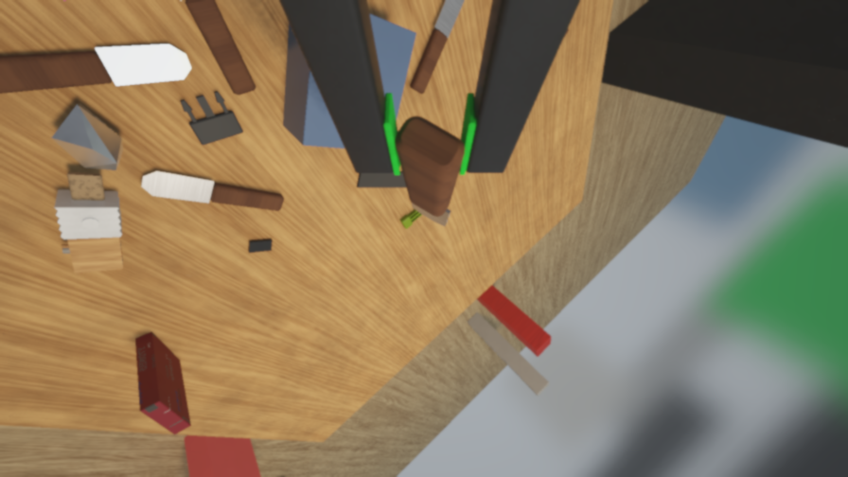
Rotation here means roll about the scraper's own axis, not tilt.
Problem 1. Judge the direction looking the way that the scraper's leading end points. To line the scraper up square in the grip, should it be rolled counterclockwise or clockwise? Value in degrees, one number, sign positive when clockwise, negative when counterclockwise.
-31
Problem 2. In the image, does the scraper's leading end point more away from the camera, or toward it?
away
